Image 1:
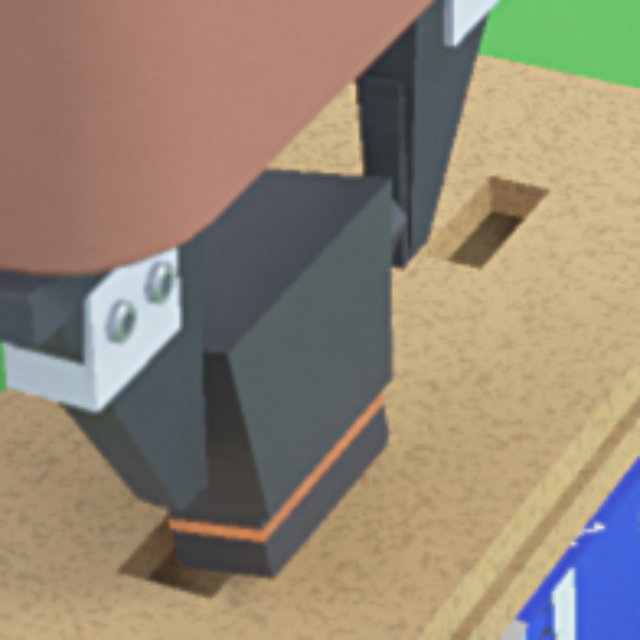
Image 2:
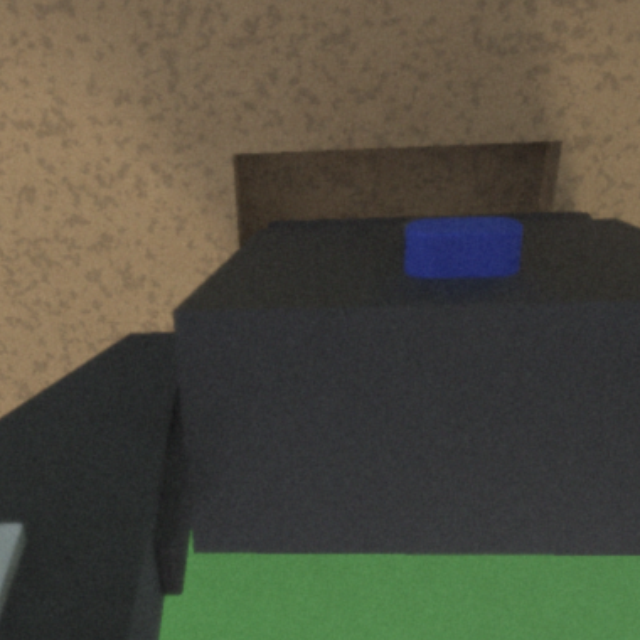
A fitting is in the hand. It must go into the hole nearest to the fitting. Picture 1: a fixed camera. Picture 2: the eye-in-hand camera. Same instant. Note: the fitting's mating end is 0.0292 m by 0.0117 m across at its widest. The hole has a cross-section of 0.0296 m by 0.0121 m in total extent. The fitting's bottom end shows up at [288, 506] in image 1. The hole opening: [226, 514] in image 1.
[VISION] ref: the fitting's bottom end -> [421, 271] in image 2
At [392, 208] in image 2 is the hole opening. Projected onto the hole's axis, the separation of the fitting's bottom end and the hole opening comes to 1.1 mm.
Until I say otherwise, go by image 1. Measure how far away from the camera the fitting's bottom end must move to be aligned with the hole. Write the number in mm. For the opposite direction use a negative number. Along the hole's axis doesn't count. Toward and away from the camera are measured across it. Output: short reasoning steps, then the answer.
Image 1: leading end at [288, 506], hole at [226, 514]
Image 2: leading end at [421, 271], hole at [392, 208]
Let g be the gap along the axis, d the offset away from image 1's camera, and s the offset to the right in image 1
s ≈ 6.9 mm
In image 1 it looks 0.5 mm out along the axis: 0.82 g + 0.57 d = 0.5
In image 2 it looks 1.6 mm across the axis (right is positive): 0.95 d + 0.32 s = 1.6
Solving: g = 1.1 mm, d = -0.6 mm
Final answer: 0.6
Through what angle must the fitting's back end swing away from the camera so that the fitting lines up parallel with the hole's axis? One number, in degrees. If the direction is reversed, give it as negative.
-4
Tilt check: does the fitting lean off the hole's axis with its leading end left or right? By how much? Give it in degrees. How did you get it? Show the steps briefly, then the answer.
Leading end at [288, 506]
30 mm back along its center line: [238, 272]
If it were straight, that would be at [276, 278]
The difference has a component of 37.7 px left
At about 9.16 px/mm, that's 37.7 / 9.16 = 4.1 mm
Its back end leans asin(4.1 / 30) = 8° that way, so its leading end points right
Final answer: right, 8°
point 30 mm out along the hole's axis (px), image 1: [213, 287]
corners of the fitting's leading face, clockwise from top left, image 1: [301, 436], [386, 446], [274, 579], [186, 567]
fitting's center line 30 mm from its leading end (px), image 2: [466, 422]
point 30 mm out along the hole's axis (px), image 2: [425, 398]
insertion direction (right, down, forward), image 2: [0.07, -0.58, 0.81]
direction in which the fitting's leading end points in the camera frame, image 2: [0.09, -0.44, 0.89]
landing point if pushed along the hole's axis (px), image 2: [420, 266]
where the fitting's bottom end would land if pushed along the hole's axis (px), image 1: [288, 514]
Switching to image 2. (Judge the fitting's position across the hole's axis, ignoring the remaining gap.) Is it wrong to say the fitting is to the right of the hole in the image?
No
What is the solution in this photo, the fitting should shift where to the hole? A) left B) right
A
